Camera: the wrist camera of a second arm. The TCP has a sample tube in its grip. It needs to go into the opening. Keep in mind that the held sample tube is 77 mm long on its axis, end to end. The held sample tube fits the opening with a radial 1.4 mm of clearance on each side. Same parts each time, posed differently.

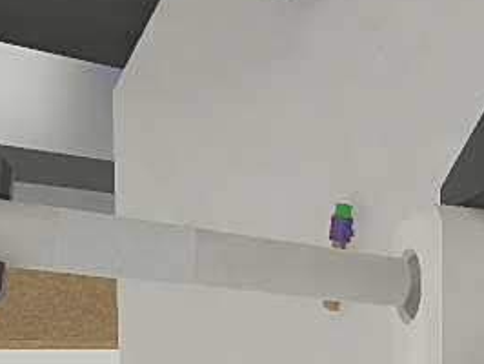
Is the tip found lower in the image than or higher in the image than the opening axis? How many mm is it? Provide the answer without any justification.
0.6 mm higher

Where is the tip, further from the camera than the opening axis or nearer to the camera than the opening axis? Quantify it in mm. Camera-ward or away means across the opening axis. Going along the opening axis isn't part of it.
1.8 mm further

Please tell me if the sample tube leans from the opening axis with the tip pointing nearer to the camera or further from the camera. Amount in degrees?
5 degrees further

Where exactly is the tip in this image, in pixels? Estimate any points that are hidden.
(401, 283)

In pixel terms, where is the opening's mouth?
(407, 286)

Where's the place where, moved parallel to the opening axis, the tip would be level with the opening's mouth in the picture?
(404, 283)

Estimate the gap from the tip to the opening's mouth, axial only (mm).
0.6

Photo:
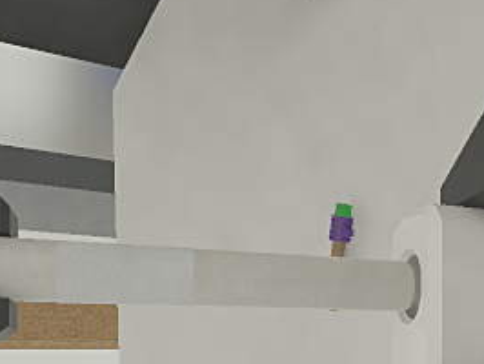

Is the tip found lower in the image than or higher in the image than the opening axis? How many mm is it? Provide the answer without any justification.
0.0 mm

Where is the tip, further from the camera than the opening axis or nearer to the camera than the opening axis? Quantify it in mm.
0.0 mm

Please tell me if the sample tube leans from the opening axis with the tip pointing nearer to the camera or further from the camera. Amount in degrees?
0 degrees

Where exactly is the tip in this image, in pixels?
(406, 286)

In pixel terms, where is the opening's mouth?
(407, 286)

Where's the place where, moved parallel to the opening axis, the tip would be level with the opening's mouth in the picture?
(407, 286)

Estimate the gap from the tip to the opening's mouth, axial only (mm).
0.1

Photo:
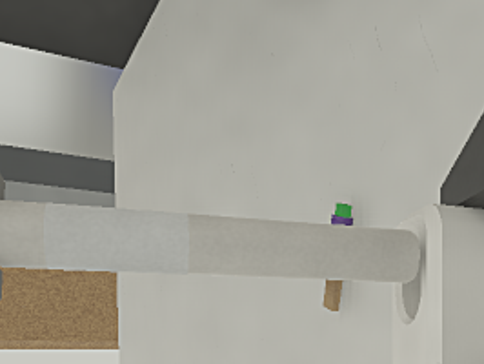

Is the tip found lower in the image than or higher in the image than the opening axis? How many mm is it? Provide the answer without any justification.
5.6 mm higher

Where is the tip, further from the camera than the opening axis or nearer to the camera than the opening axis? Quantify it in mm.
4.7 mm nearer

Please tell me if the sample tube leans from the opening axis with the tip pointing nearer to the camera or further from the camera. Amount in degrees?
0 degrees

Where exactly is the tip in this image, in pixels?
(411, 256)

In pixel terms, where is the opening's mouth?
(407, 286)

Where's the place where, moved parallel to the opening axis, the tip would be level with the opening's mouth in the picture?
(417, 257)

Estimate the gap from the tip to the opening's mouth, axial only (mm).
1.2

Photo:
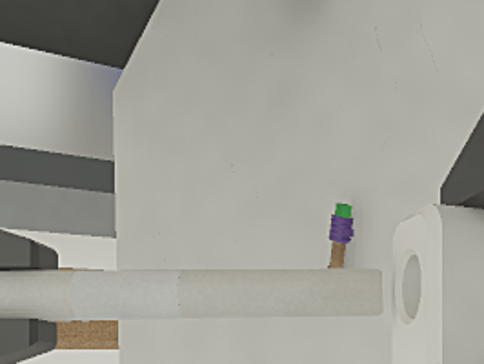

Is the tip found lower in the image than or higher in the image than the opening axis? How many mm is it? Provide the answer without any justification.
1.4 mm lower

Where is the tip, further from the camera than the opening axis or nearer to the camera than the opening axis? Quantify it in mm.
9.2 mm further

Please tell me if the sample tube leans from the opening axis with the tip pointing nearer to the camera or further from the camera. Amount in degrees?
19 degrees nearer

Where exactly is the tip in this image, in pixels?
(382, 292)

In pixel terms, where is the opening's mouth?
(407, 286)

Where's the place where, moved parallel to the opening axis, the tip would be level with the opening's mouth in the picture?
(392, 292)

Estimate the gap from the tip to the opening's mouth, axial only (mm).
2.1

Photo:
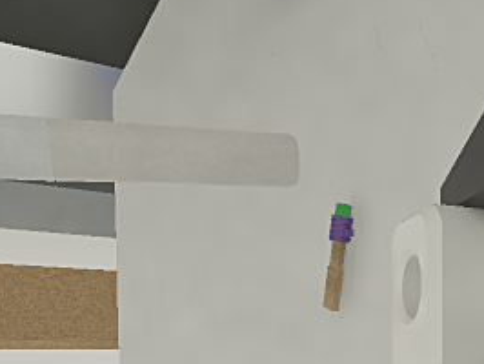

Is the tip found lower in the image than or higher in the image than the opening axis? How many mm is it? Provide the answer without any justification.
21.6 mm higher

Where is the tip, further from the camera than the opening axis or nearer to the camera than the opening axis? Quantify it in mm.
7.8 mm further

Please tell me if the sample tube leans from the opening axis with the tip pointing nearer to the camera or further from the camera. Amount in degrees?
1 degree further

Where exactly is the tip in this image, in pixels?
(294, 161)

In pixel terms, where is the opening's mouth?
(407, 286)

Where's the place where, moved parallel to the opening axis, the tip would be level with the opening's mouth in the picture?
(401, 173)

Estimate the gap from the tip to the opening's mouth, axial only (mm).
20.9

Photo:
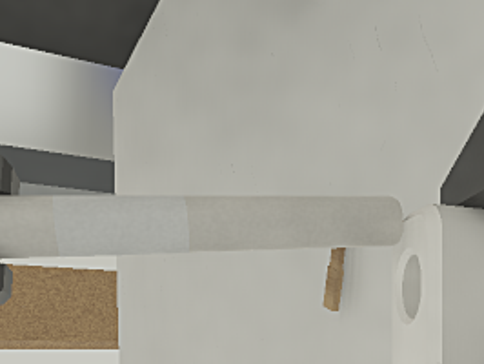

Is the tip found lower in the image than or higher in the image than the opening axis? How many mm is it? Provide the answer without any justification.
12.5 mm higher

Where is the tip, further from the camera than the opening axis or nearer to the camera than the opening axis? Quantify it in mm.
5.9 mm further

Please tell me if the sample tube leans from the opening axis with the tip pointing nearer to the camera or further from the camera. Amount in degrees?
1 degree further

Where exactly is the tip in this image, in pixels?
(395, 221)

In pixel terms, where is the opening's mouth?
(407, 286)

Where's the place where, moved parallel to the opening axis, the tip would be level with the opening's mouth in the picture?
(400, 221)

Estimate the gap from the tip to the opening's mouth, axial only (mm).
1.1

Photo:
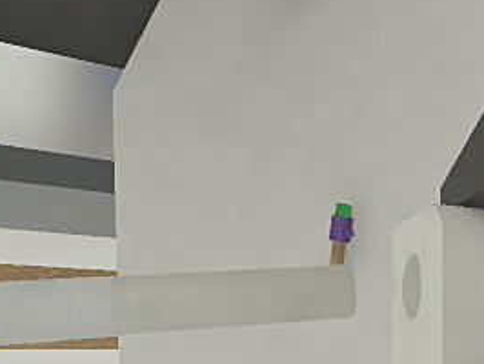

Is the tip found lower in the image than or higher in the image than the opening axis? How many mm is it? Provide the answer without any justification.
1.3 mm lower

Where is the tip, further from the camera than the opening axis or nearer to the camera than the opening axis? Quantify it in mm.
3.5 mm nearer

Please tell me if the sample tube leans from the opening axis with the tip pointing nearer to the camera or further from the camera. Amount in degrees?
6 degrees nearer

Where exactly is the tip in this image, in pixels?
(351, 291)

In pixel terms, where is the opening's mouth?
(407, 286)

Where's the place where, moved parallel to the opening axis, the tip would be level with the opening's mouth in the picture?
(413, 293)

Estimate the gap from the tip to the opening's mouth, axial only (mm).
12.0
